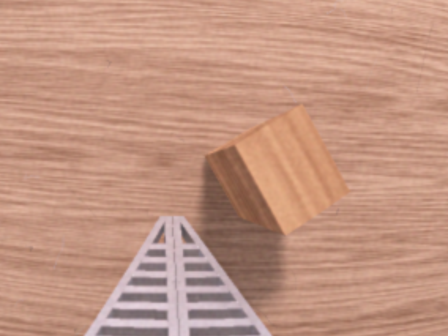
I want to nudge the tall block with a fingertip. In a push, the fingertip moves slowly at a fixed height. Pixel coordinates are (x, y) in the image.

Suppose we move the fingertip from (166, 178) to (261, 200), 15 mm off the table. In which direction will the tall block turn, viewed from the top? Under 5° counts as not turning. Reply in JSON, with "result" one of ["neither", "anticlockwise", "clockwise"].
{"result": "anticlockwise"}
